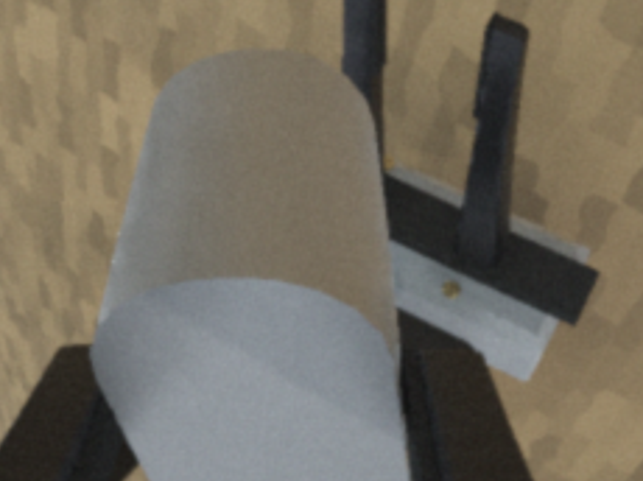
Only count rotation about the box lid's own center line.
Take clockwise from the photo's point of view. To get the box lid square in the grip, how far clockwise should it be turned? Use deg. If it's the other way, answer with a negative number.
8

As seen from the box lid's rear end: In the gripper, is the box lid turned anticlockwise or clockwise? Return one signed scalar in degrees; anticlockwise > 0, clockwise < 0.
8
